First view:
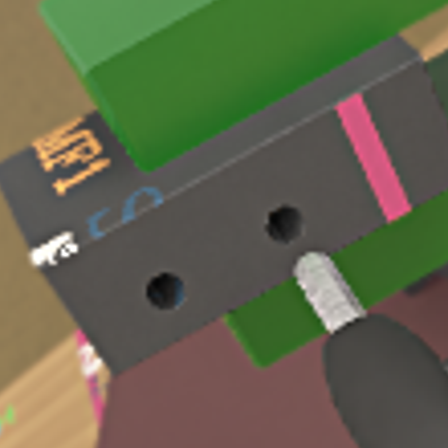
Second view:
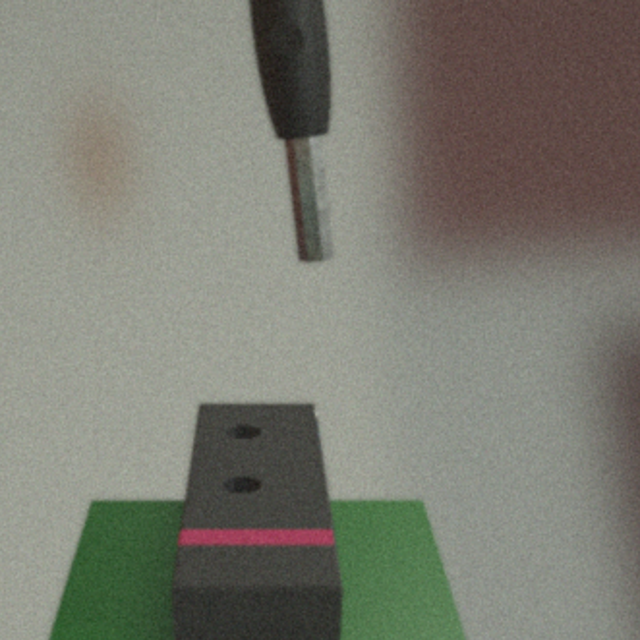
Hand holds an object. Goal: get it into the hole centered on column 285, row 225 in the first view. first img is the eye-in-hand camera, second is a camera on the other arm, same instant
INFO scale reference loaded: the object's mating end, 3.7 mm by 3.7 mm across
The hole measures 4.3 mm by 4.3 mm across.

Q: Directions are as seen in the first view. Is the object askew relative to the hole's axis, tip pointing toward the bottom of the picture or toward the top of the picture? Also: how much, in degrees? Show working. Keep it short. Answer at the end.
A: Tip at [313, 268]
20 mm back along its center line: [388, 384]
If it were straight, that would be at [382, 361]
The difference has a component of 24.2 px toward the bottom of the picture
At about 9.71 px/mm, that's 24.2 / 9.71 = 2.5 mm
Its rear end leans asin(2.5 / 20) = 7° that way, so its tip points toward the top of the picture
So: Up, 7°
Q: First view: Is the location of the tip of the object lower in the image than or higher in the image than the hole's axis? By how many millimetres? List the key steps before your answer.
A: Tip at [313, 268], hole at [285, 225]
Gap along the axis ≈ 24.8 mm
Pushed straight in, it lands at [241, 173]
Its miss has a component of 60.1 px toward the top of the picture
Scale that way ≈ 8.71 px/mm
Offset = 60.1 / 8.71 = 6.9 mm
So: Higher, 6.9 mm
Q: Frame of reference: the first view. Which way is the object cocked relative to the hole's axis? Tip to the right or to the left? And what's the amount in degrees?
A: Left, 1°
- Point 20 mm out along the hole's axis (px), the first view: [343, 302]
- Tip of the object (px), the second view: [316, 258]
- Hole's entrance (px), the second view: [241, 484]
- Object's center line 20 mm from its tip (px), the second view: [294, 66]
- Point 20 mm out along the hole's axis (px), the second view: [240, 307]
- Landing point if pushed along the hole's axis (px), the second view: [311, 477]
